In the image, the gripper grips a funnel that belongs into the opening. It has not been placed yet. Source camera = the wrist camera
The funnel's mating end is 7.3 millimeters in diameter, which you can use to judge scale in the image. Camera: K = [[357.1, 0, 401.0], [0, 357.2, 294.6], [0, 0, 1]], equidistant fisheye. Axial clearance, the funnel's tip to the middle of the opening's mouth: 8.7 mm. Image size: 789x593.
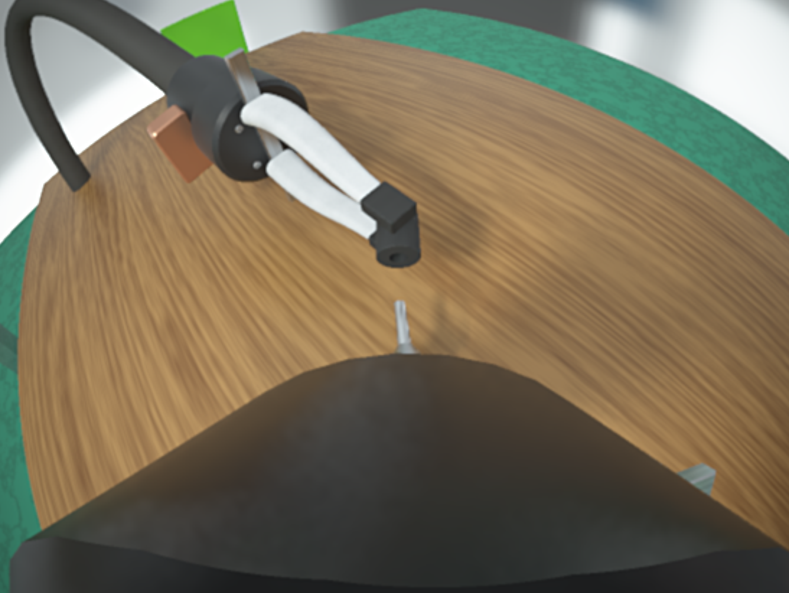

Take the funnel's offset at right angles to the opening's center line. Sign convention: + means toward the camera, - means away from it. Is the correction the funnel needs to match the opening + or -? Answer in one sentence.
The correction is +.
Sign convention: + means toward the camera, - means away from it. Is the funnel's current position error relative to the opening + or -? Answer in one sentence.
The error is -.
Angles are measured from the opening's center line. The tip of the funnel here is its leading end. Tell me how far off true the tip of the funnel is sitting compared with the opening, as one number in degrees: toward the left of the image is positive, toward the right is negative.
5°
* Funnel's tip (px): (399, 302)
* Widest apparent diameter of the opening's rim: 19 px
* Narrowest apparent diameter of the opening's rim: 9 px
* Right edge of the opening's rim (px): (407, 257)
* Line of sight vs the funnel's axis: 69°
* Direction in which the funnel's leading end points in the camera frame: [-0.12, -0.92, 0.37]
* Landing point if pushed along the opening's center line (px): (398, 287)
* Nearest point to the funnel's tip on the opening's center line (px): (398, 274)
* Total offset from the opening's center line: 32.3 mm
